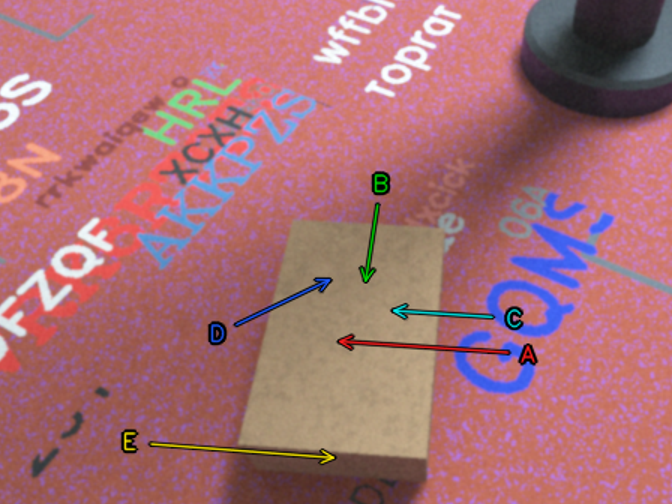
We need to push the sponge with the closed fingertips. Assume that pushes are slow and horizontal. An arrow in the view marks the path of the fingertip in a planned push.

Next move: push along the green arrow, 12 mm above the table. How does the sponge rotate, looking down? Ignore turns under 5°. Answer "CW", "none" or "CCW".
none
